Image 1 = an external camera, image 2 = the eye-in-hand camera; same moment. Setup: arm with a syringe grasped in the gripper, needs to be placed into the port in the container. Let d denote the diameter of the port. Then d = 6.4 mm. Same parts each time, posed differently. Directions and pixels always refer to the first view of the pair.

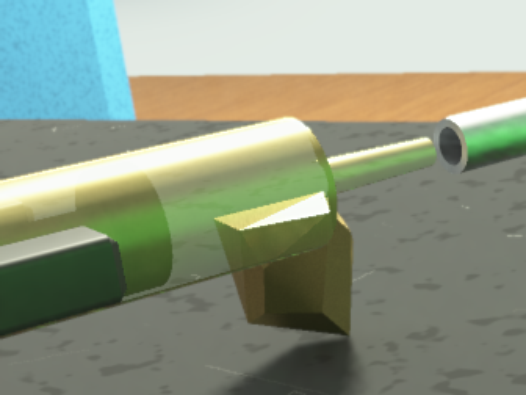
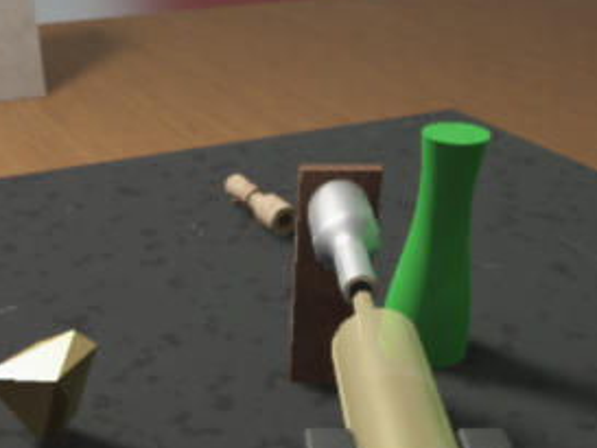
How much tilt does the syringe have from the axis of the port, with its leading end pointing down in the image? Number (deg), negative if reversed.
0

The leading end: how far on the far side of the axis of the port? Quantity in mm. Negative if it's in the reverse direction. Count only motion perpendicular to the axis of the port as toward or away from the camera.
0.0

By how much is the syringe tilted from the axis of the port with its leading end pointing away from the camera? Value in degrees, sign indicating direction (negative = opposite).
0

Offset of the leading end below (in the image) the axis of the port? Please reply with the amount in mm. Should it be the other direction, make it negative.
0.0
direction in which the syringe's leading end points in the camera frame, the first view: [0.78, -0.29, 0.55]
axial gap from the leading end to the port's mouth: 4.6 mm

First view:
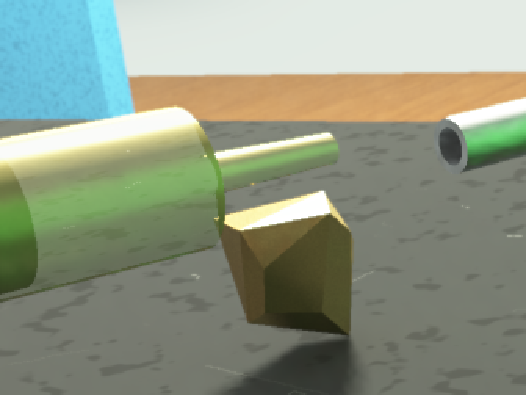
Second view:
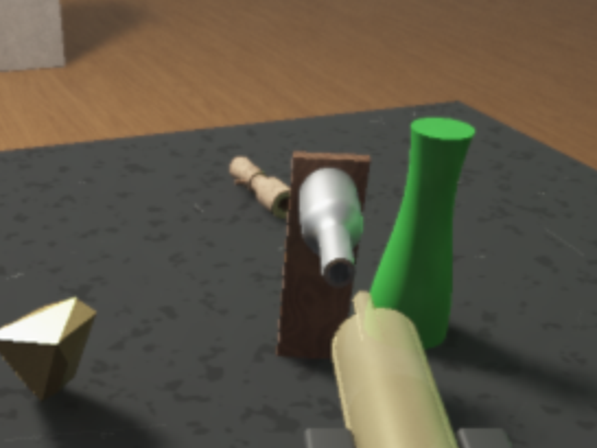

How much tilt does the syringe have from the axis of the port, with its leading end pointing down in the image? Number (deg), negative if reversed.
1

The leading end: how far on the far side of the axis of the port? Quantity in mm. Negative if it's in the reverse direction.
-4.8

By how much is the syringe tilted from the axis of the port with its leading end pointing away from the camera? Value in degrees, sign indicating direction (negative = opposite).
2

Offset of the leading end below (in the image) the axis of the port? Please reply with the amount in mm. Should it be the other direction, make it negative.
-4.2
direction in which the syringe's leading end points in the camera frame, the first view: [0.76, -0.28, 0.58]
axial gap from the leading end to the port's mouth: 25.2 mm

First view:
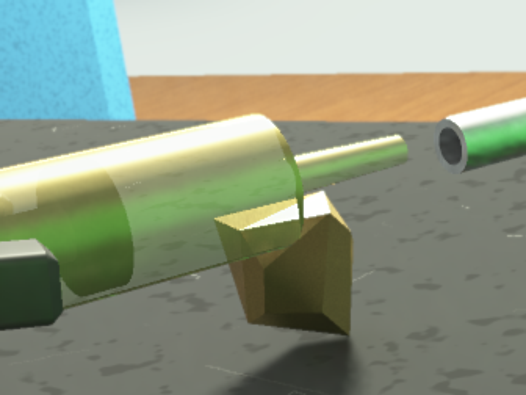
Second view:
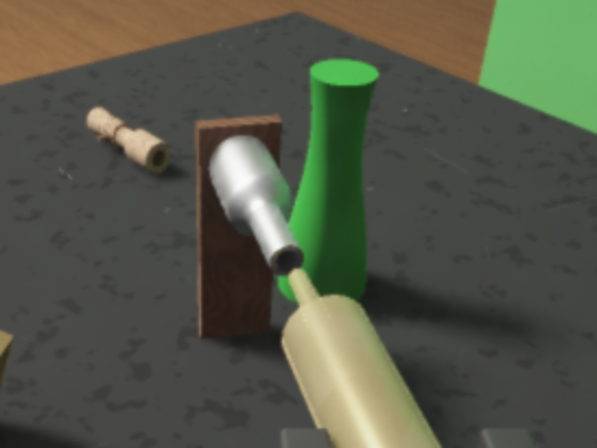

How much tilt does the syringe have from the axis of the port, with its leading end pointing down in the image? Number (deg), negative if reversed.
0

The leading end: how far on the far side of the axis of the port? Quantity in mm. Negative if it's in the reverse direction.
-0.3

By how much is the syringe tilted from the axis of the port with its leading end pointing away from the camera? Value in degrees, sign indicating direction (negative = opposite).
0

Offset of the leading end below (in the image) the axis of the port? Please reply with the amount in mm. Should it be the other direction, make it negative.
-1.5
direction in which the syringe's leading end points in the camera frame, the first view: [0.78, -0.29, 0.55]
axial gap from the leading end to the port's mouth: 10.1 mm
